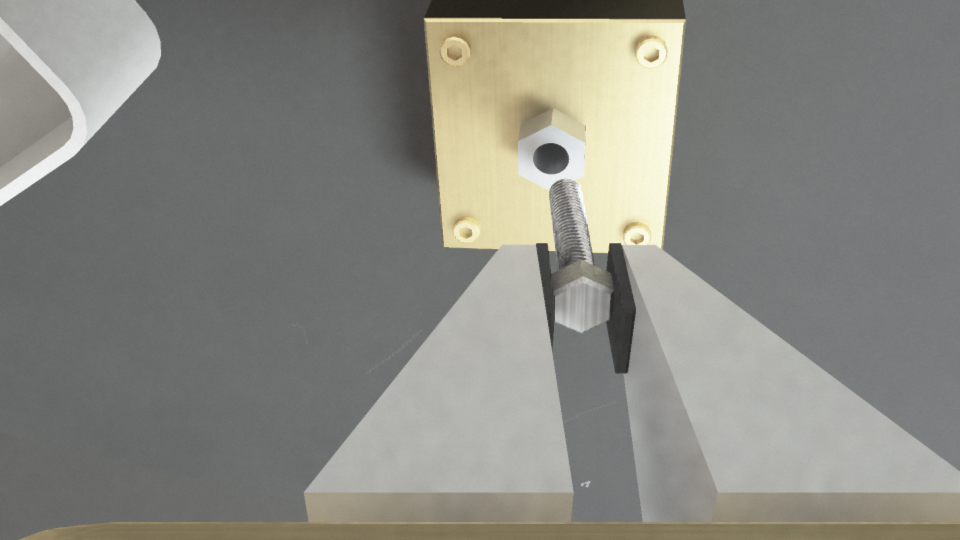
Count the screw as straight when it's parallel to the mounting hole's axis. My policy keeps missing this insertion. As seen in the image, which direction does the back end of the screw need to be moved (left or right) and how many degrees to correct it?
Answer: Left, 7 degrees
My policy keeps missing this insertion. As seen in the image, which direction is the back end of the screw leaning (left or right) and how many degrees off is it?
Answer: Right, 7 degrees
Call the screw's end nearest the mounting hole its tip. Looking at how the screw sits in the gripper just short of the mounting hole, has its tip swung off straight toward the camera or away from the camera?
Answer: Its tip has swung 2° away from the camera.
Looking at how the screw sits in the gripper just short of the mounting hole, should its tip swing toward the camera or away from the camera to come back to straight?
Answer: Its tip should swing 2° toward the camera.
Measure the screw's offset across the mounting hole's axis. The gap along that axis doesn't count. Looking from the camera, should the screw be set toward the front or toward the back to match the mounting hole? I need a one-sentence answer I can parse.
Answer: It should be set toward the front.
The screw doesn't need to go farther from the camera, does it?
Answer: No, it doesn't.
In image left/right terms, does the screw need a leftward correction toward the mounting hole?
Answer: Yes
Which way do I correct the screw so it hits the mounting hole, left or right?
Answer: left
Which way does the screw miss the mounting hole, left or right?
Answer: right
